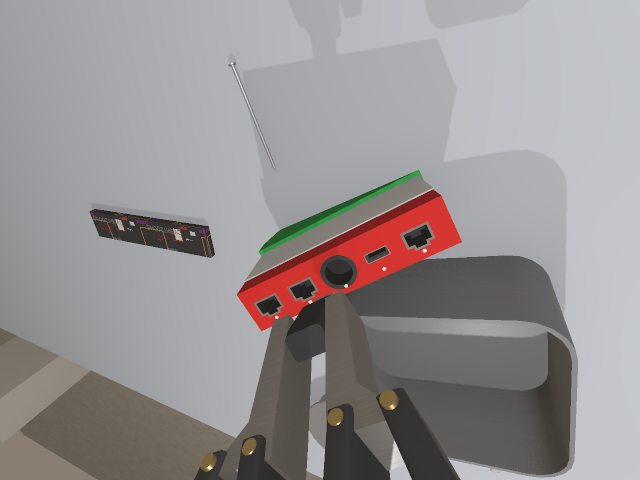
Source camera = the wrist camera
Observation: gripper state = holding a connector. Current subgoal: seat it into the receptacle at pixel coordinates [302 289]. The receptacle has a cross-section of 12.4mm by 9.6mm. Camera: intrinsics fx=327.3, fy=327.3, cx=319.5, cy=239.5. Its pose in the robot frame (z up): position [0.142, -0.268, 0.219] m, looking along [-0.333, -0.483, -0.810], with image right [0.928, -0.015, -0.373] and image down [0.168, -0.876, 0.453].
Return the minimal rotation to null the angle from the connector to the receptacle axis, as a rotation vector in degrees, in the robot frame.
[9, 5, -4]
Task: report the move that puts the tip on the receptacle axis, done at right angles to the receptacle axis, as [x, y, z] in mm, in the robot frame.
[-13.4, 1.6, 3.8]
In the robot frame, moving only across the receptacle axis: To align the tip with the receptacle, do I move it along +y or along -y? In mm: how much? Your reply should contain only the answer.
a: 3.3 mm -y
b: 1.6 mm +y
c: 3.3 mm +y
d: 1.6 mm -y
b
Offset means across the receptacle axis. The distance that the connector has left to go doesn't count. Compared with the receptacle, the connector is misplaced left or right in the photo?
Right
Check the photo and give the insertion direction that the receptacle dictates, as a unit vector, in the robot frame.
[-0.29, -0.17, -0.94]
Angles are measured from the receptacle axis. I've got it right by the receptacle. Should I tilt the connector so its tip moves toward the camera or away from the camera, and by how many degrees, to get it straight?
Tip toward the camera, 9°
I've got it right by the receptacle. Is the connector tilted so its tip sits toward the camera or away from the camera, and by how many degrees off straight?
Tip away from the camera, 9°
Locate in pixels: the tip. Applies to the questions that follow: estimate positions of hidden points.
(326, 301)
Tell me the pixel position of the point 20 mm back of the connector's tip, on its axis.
(320, 316)
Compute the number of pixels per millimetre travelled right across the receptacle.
1.8
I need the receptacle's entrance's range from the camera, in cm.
18.2 cm
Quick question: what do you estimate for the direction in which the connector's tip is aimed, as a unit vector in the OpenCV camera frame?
[0.18, -0.16, 0.97]
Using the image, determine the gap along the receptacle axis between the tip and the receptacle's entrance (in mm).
9.3
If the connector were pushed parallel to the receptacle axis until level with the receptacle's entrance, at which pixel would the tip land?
(328, 292)
